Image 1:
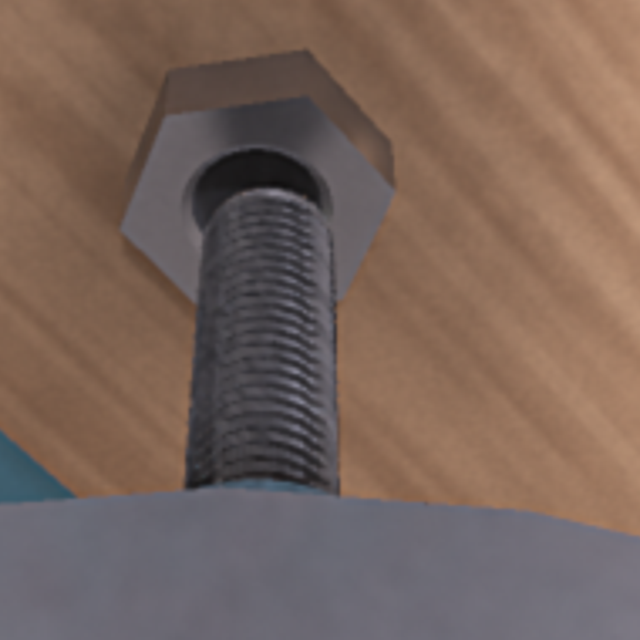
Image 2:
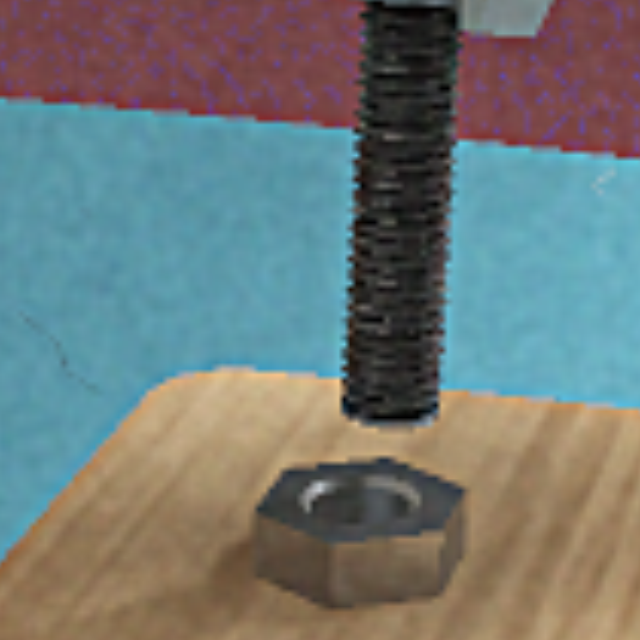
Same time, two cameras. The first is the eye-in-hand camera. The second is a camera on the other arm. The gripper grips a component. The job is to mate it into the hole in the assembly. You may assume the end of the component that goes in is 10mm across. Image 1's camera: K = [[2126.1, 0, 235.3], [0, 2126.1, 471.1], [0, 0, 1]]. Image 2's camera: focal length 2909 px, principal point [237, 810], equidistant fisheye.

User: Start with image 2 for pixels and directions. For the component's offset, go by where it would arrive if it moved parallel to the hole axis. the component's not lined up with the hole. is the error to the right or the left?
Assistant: to the right

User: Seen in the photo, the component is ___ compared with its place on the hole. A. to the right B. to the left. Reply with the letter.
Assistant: A

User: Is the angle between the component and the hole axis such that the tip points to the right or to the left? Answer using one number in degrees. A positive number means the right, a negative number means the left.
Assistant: -3

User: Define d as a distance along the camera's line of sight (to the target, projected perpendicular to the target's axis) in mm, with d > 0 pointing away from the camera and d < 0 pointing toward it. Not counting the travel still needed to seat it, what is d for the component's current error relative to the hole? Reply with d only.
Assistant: 1

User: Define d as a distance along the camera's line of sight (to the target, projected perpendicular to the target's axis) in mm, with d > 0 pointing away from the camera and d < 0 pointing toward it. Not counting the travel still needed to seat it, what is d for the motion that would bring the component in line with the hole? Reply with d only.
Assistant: -1

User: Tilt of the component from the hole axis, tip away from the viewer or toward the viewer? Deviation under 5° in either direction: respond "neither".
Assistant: neither
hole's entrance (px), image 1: [256, 210]
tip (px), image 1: [268, 243]
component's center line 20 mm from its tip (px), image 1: [264, 393]
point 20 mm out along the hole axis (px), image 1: [254, 365]
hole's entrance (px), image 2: [360, 499]
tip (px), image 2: [389, 413]
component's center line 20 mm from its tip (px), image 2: [400, 218]
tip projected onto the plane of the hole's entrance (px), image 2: [389, 495]
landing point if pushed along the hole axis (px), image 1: [268, 180]
